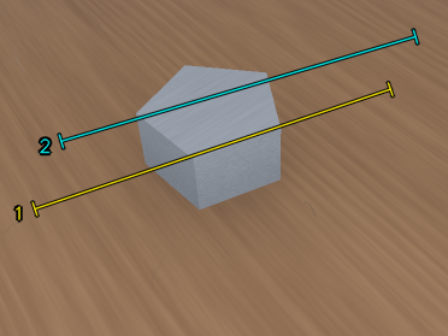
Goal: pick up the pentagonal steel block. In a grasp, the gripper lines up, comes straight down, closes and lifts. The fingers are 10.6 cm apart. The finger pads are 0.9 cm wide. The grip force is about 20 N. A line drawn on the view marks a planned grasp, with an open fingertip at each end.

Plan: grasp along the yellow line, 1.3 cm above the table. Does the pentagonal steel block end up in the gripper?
Yes.
